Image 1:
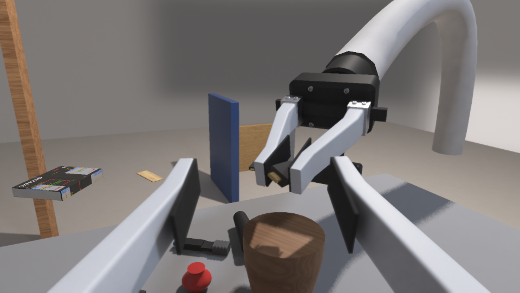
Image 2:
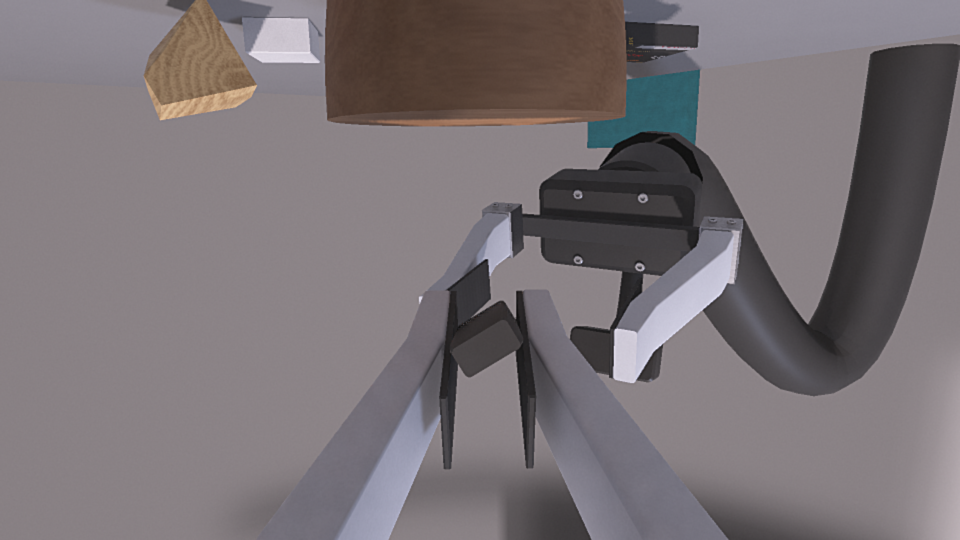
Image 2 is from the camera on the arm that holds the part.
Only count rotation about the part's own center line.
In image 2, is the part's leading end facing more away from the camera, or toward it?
Away
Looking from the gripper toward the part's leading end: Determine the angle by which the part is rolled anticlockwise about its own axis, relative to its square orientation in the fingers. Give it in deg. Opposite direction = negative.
+30.5
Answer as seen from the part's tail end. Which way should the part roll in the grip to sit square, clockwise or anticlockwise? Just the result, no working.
Clockwise
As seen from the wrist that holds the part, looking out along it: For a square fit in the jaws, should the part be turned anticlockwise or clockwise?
Clockwise
